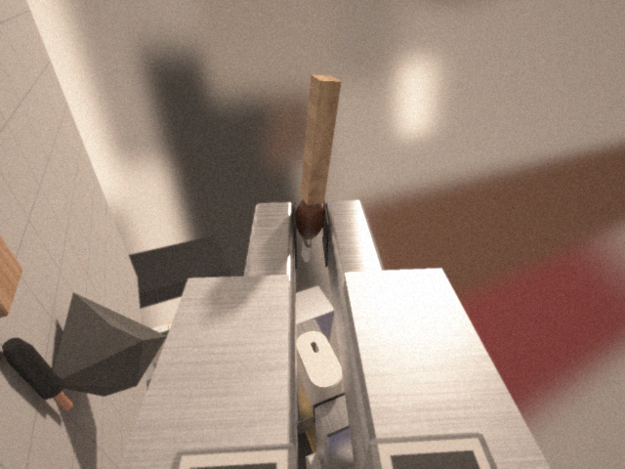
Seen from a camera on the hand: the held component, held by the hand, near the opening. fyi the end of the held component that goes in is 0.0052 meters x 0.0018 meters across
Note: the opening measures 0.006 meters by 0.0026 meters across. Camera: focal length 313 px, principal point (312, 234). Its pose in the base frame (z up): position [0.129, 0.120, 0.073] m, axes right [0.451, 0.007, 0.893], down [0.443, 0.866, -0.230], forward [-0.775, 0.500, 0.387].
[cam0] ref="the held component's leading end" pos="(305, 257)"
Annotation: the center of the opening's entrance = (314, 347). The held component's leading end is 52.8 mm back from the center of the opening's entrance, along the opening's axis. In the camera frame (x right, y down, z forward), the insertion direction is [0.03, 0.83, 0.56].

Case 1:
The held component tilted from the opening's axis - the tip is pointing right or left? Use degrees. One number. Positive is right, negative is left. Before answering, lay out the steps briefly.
Tip at (305, 257)
50 mm back along its center line: (319, 131)
If it were straight, that would be at (298, 128)
The difference has a component of 20.6 px right
At about 3.3 px/mm, that's 20.6 / 3.3 = 6.2 mm
Its rear end leans asin(6.2 / 50) = 7° that way, so its tip points left
Answer: -7

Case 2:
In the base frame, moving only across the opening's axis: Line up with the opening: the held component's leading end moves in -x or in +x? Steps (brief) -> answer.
Move right ≈ 2.5 mm, along [0.42, -0.02, 0.91]
Move away from the camera ≈ -2.5 mm, along [-0.91, -0.07, 0.42]
x: 2.5 × 0.42 + -2.5 × -0.91 = 3.3 mm
Answer: +x

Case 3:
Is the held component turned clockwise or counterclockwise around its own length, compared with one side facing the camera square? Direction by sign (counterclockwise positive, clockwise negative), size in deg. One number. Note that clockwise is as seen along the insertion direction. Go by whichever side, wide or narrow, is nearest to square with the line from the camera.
23

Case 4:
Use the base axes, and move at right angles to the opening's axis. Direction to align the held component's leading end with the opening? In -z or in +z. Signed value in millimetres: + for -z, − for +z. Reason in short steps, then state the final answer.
Move right ≈ 2.5 mm, along [0.42, -0.02, 0.91]
Move away from the camera ≈ -2.5 mm, along [-0.91, -0.07, 0.42]
z: 2.5 × 0.91 + -2.5 × 0.42 = 1.2 mm
Answer: -1.2

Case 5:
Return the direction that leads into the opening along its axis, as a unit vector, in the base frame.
[-0.05, 1.00, 0.05]

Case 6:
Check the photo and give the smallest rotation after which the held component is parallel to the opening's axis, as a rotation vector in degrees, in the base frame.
[5, 1, -6]

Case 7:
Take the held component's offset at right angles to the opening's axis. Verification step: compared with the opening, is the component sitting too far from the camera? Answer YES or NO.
YES

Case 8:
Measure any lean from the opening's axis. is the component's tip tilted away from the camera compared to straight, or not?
yes

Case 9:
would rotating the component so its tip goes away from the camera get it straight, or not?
no

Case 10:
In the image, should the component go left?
No

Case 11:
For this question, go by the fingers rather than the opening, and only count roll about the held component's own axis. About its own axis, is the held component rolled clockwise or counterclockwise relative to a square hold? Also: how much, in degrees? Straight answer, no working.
17 deg counterclockwise

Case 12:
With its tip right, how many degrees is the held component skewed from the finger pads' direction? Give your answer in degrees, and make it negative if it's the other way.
-6

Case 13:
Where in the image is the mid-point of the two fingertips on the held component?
(309, 222)

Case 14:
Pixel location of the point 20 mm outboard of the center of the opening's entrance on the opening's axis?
(313, 318)

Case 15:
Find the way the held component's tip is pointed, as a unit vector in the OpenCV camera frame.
[-0.10, 0.80, 0.59]
